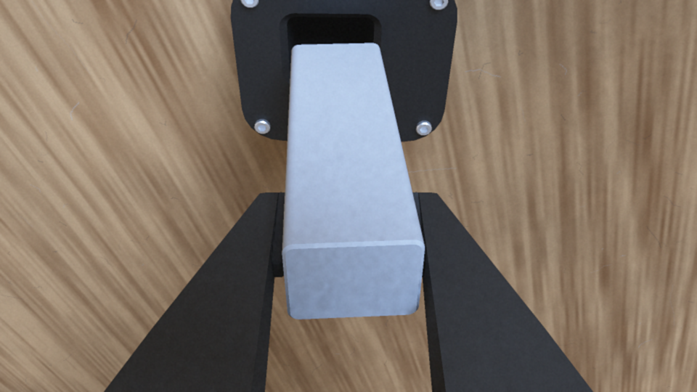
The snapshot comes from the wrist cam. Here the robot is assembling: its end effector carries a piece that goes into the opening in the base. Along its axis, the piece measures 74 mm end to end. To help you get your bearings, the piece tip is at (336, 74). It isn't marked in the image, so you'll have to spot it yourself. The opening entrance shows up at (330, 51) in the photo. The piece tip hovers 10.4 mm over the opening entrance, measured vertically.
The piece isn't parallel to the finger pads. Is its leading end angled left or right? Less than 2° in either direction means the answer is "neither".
left
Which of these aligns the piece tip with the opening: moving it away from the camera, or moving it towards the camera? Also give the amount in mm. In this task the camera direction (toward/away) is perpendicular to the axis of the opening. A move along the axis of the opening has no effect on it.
0.6 mm towards
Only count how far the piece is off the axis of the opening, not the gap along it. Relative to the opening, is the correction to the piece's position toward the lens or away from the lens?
Toward the lens
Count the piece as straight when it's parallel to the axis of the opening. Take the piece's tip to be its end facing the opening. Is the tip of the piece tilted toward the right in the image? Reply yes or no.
no
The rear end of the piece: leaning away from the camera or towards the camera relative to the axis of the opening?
towards
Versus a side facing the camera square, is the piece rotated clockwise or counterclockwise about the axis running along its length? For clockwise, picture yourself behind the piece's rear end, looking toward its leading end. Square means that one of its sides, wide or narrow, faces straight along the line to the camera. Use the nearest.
clockwise
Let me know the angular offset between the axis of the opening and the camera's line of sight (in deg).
29
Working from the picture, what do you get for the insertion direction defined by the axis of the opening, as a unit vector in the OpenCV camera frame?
[0.00, -0.67, 0.74]
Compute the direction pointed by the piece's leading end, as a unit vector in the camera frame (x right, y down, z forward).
[-0.05, -0.61, 0.79]
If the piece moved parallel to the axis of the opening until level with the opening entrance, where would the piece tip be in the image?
(336, 54)
